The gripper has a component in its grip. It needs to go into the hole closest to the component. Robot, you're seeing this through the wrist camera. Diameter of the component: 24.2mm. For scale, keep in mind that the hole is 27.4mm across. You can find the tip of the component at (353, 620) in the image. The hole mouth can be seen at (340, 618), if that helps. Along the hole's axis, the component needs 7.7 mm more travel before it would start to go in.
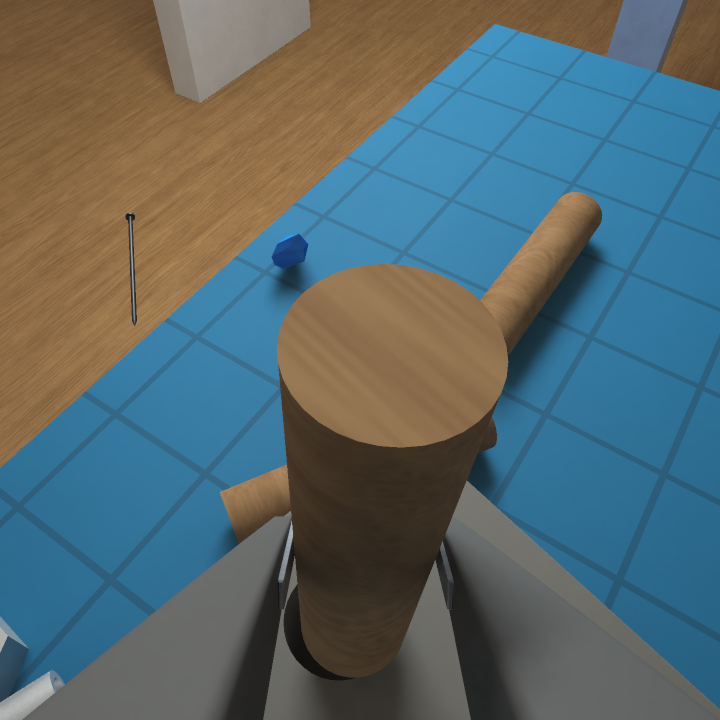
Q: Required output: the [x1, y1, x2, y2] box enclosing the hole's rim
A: [283, 563, 395, 680]

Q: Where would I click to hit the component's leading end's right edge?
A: (405, 617)

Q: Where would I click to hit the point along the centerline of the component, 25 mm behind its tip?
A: (358, 585)

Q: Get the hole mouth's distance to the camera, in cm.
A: 17.0 cm

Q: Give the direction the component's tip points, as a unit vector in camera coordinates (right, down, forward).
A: [-0.05, 0.60, 0.80]

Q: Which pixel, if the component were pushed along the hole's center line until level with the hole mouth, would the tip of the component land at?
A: (353, 629)

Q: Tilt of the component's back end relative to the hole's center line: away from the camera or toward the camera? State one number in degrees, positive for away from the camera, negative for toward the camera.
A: 0

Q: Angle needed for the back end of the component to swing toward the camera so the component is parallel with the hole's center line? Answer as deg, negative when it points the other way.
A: 0

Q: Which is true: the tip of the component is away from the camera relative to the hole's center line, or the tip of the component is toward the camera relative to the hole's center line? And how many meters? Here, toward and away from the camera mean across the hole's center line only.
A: toward, 0.003 m

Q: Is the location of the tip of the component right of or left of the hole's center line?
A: right

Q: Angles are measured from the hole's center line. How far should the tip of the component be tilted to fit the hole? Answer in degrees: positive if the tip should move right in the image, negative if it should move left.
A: +3°

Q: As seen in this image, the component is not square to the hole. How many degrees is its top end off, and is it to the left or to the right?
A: 3 degrees, to the right
